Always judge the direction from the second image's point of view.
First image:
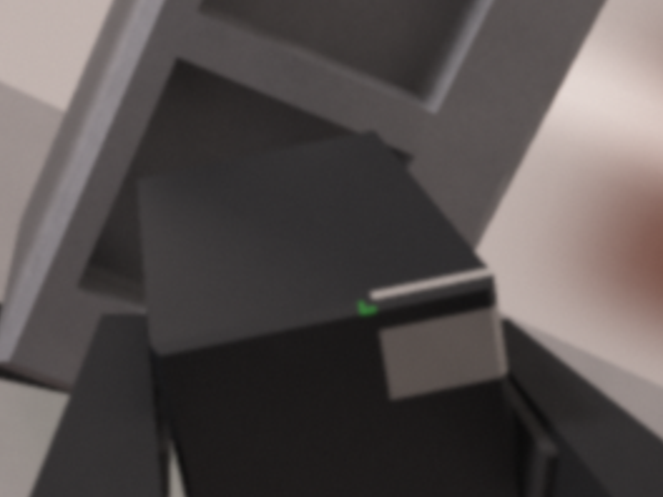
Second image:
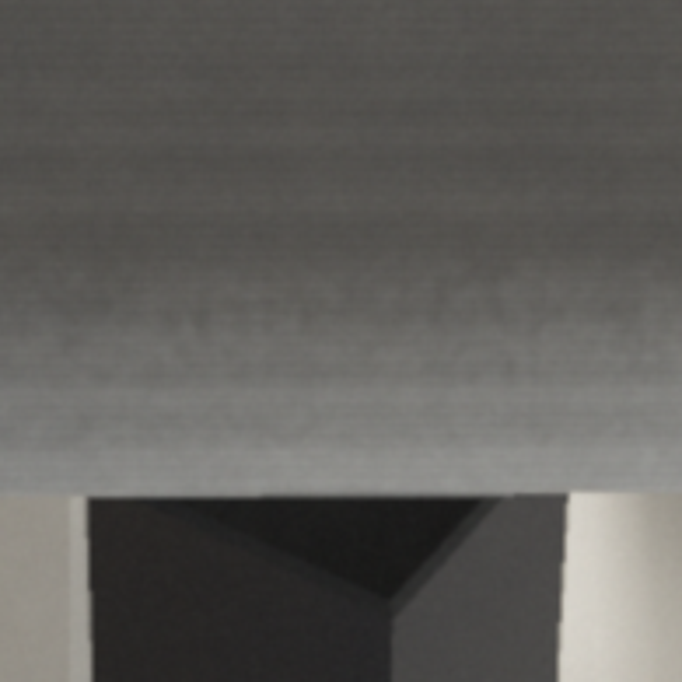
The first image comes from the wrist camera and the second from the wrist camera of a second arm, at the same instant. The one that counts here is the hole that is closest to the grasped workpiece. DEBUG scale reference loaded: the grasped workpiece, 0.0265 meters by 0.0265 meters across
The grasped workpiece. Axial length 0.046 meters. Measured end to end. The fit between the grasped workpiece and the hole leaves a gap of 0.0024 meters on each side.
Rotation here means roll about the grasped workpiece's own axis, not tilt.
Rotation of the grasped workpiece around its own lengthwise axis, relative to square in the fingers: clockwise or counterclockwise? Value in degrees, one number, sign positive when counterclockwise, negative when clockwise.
-13.3
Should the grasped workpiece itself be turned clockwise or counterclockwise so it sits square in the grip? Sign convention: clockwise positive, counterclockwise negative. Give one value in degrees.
-13.3
